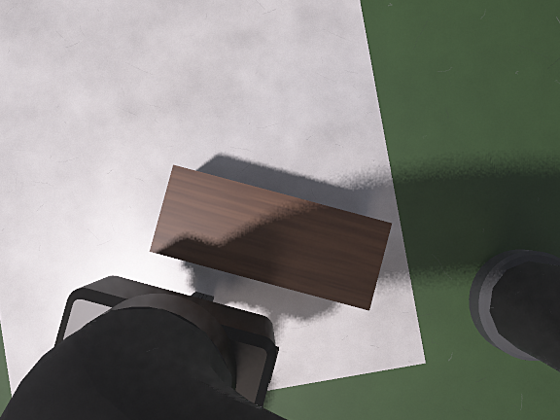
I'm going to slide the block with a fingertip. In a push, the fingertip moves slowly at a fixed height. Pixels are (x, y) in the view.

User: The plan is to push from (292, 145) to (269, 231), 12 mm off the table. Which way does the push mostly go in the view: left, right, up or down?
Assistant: down

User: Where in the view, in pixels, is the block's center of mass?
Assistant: (269, 235)

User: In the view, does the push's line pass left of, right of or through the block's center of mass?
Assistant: Through it

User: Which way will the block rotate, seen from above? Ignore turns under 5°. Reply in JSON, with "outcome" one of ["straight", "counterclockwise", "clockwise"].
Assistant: {"outcome": "straight"}
